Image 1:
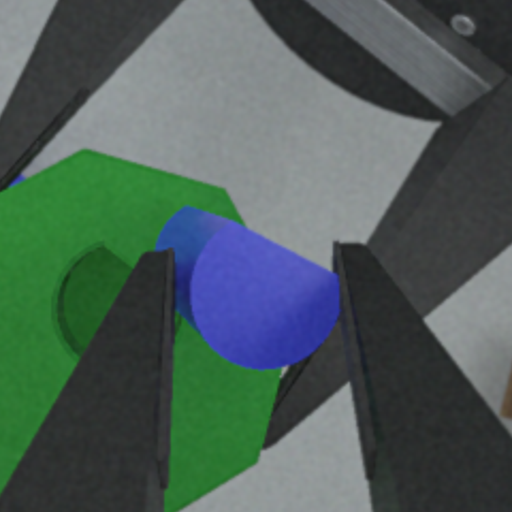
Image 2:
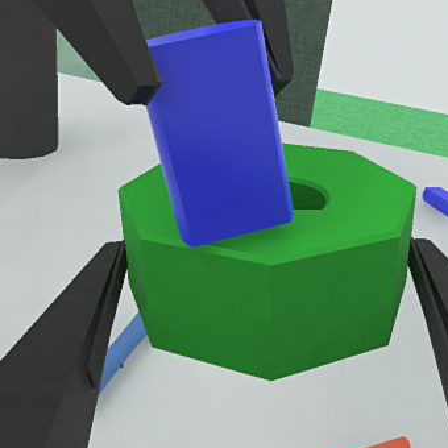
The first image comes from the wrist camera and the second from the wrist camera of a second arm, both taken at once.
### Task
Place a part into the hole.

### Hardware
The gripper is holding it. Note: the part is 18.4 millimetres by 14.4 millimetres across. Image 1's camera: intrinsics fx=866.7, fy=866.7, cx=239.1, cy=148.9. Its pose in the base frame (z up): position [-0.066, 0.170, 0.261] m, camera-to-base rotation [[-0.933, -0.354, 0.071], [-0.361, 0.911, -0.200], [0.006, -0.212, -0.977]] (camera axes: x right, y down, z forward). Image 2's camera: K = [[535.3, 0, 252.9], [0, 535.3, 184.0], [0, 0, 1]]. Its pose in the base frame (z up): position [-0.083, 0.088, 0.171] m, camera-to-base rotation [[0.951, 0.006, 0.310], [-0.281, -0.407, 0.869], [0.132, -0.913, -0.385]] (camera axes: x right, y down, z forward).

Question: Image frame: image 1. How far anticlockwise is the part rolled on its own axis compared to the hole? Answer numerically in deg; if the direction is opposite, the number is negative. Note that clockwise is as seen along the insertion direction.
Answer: 12
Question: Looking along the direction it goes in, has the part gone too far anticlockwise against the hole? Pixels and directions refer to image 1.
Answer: Yes
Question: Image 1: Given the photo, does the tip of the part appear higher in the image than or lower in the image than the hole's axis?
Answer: higher
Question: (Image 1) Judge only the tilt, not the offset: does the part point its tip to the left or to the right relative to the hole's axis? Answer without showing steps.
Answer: left
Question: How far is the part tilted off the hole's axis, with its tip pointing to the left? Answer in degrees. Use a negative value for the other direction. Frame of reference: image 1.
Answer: 8
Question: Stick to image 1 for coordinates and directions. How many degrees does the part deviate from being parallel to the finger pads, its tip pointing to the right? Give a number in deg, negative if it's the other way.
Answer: -13
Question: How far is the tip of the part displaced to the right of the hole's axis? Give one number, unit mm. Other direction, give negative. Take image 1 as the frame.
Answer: 13.8
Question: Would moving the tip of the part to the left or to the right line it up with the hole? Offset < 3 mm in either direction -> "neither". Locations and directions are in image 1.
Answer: left
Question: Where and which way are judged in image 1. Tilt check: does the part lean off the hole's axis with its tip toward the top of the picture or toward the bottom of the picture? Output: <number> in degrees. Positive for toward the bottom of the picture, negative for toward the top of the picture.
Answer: -6
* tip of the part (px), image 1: x=215, y=259
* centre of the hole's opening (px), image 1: x=120, y=306
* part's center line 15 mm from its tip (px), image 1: x=239, y=273
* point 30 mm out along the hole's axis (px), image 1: x=113, y=324
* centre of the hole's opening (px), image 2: x=275, y=195
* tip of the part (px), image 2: x=236, y=221
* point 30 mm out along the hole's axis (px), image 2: x=275, y=26
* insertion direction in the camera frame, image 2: [0.01, 0.93, 0.37]
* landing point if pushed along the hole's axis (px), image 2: x=236, y=230
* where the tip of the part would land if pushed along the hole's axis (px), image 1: x=214, y=259
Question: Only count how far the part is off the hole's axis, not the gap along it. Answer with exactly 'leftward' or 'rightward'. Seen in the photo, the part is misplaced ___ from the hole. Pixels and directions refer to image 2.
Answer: leftward
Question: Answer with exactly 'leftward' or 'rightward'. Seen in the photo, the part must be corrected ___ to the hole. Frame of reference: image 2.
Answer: rightward
